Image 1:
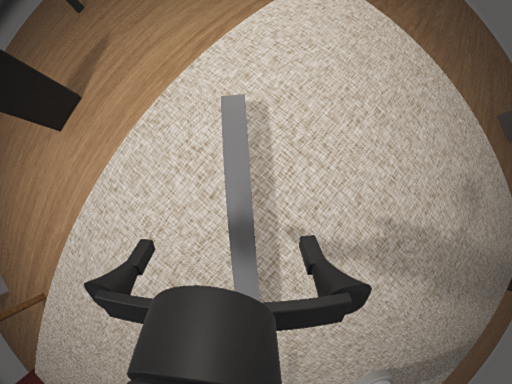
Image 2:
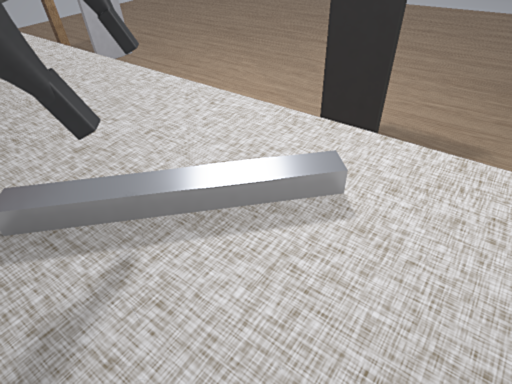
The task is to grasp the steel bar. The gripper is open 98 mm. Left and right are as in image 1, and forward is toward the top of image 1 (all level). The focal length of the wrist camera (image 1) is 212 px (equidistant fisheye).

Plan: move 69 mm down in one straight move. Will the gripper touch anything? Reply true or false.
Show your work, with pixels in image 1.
Path of the gripper's tip: (223, 245) to (233, 228)
Height above the table: 85 mm to 17 mm
Nothing is in the way.
Answer: false
